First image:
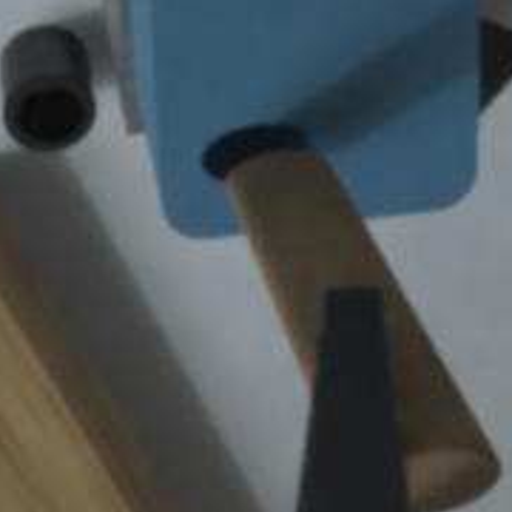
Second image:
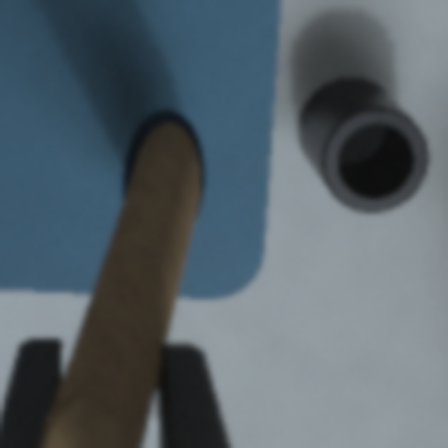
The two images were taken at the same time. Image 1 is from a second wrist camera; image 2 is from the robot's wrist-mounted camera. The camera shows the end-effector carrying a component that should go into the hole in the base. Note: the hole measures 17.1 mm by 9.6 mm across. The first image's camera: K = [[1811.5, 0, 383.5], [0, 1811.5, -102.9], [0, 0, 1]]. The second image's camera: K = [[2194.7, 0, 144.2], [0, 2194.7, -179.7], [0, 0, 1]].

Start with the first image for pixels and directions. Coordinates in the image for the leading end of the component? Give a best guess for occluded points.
(278, 176)

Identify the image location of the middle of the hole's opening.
(261, 154)

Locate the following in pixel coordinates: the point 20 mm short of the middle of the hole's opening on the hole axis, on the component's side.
(286, 225)

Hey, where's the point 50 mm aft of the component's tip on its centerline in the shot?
(358, 338)

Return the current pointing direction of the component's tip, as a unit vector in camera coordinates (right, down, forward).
[-0.23, -0.22, 0.95]

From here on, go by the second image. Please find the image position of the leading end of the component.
(167, 185)

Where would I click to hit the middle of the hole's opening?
(163, 180)

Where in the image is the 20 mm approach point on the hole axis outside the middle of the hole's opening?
(170, 236)

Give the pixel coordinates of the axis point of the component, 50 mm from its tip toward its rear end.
(123, 342)

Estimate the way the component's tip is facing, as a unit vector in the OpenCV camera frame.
[0.09, -0.12, 0.99]

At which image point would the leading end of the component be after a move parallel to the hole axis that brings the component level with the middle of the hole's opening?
(165, 168)

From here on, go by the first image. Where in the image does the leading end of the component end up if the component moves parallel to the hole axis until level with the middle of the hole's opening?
(271, 154)

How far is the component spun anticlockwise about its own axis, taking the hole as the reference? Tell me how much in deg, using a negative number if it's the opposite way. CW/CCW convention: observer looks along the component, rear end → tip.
0

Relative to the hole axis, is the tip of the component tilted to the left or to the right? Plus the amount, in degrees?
Left, 3°

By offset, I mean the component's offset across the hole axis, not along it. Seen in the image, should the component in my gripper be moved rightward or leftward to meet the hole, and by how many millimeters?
Leftward, 1.3 mm

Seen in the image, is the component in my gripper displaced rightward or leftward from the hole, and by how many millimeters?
Rightward, 1.3 mm

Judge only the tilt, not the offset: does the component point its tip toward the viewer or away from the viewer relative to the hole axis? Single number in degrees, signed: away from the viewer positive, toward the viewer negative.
6

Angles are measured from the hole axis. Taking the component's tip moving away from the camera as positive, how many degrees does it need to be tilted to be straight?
-6°
